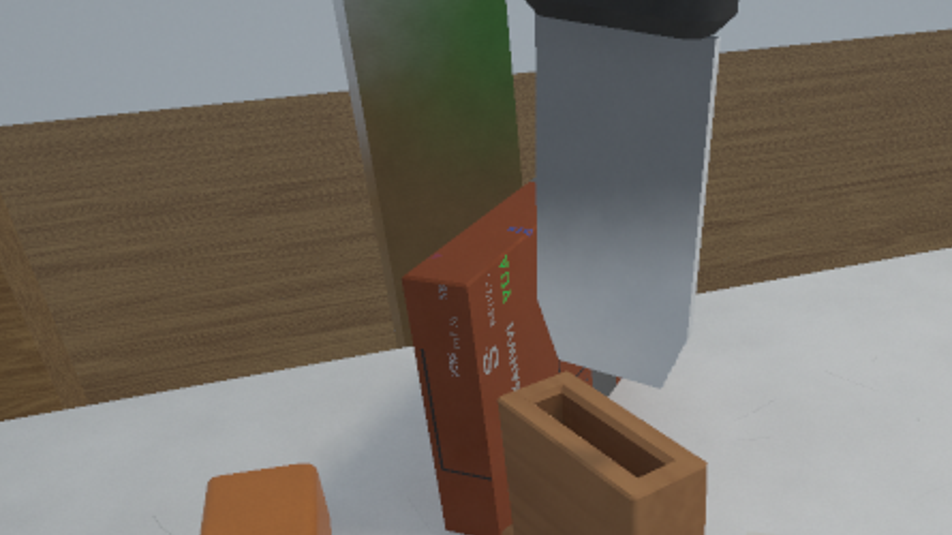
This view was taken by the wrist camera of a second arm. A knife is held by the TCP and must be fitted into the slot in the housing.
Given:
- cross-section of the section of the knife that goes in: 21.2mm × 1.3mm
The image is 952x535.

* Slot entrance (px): [597, 427]
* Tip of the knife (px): [610, 373]
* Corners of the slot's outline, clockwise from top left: [533, 398], [561, 387], [667, 459], [638, 473]
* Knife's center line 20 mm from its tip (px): [616, 222]
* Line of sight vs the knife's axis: 62°
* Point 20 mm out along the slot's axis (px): [590, 293]
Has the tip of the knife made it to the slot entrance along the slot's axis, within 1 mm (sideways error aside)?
No
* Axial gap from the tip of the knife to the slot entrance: 10.4 mm
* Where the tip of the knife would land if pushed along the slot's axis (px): [612, 440]
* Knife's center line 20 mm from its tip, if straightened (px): [604, 222]
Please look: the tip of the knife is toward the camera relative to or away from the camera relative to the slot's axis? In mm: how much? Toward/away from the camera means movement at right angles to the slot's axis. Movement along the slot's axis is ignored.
3.4 mm toward
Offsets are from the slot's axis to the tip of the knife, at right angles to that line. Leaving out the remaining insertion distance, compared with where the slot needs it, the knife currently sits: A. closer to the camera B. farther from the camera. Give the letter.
A
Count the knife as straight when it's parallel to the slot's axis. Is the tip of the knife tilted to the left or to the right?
The tip is tilted to the left.
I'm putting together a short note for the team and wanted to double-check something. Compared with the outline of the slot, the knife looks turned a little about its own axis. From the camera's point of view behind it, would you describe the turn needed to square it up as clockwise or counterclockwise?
Clockwise
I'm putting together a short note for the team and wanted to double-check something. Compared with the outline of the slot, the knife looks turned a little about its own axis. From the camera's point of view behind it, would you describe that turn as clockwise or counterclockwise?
Counterclockwise
